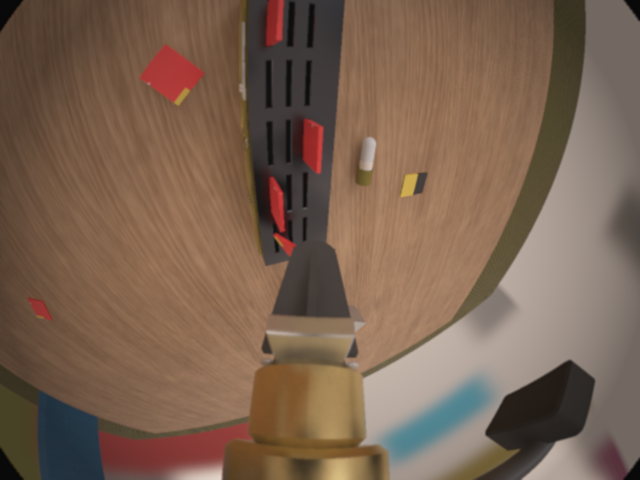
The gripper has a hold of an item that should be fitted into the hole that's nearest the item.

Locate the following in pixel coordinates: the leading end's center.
[282, 244]
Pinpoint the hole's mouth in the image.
[276, 238]
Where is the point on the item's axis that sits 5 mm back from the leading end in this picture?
[287, 247]
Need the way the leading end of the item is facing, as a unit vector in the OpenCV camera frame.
[-0.77, -0.40, 0.49]
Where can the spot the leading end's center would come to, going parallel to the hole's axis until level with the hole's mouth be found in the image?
[279, 238]
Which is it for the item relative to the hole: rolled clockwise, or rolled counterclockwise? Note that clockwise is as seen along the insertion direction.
counterclockwise
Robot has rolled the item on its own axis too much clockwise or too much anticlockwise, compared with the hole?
anticlockwise
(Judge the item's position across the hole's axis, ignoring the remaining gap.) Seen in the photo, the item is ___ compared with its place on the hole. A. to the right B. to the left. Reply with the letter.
A
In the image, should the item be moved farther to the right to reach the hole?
No
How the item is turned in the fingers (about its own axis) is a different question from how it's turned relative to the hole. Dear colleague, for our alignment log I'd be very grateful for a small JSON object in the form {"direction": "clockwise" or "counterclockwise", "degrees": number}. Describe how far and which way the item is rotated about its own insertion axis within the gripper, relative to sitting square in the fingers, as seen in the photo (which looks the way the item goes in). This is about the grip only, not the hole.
{"direction": "counterclockwise", "degrees": 23}
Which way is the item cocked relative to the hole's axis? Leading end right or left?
left
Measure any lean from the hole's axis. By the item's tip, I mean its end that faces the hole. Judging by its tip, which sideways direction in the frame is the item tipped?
Left
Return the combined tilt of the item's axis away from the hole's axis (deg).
27
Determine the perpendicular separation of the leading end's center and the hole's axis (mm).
2
